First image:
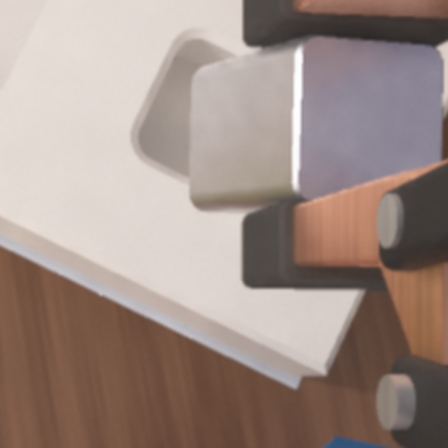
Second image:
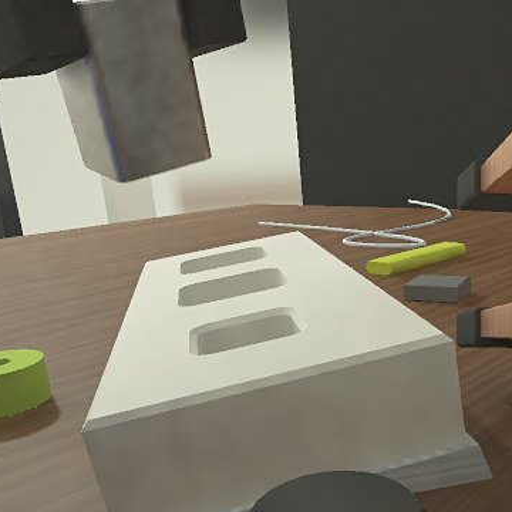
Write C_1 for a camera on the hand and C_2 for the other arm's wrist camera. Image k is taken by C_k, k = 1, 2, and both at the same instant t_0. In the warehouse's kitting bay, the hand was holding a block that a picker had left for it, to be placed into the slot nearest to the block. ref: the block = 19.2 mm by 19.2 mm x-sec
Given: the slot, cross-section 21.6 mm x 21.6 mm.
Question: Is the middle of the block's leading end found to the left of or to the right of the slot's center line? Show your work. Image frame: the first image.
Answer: Leading end at x=255, y=142, slot at x=220, y=117
Gap along the axis ≈ 36.9 mm
Pushed straight in, it lands at x=198, y=181
Its miss has a component of 22.9 px left
Scale that way ≈ 6.17 px/mm
Offset = 22.9 / 6.17 = 3.7 mm
Answer: left

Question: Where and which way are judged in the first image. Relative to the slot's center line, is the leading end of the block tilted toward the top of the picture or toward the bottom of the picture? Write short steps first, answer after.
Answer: Leading end at x=255, y=142
20 mm back along its center line: x=333, y=129
If it were straight, that would be at x=296, y=113
The difference has a component of 14.5 px toward the bottom of the picture
At about 8.34 px/mm, that's 14.5 / 8.34 = 1.7 mm
Its back end leans asin(1.7 / 20) = 5° that way, so its leading end points toward the top of the picture
Answer: up

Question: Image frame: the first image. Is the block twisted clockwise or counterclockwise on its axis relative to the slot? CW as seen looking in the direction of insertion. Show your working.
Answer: Across its leading end, its midline runs from x=253, y=214 to x=257, y=69
Matched to the slot, that would run from x=225, y=206 to x=284, y=78
So it's rolled about 25° counterclockwise
Answer: counterclockwise

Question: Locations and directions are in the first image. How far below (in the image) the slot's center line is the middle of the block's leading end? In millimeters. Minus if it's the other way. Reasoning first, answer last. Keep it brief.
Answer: Leading end at x=255, y=142, slot at x=220, y=117
Gap along the axis ≈ 36.9 mm
Pushed straight in, it lands at x=198, y=181
Its miss has a component of 64.5 px toward the bottom of the picture
Scale that way ≈ 6.21 px/mm
Offset = 64.5 / 6.21 = 10.4 mm
Answer: 10.4
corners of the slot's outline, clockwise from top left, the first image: x=188, y=27, x=308, y=87, x=252, y=207, x=131, y=147
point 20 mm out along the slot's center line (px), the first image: x=250, y=91
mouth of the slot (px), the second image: x=246, y=328
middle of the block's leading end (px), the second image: x=148, y=162
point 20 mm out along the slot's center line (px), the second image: x=224, y=237
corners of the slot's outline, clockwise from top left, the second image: x=195, y=327, x=287, y=306, x=303, y=330, x=196, y=355
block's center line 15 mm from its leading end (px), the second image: x=127, y=79
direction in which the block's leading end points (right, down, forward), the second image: [0.08, 0.84, 0.53]
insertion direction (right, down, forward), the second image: [0.16, 0.93, 0.32]
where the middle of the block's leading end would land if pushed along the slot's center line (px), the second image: x=195, y=342

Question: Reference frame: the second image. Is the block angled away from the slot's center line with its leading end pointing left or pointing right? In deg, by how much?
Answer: 1 deg left

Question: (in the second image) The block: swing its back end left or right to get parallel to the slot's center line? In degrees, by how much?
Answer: 1 deg left
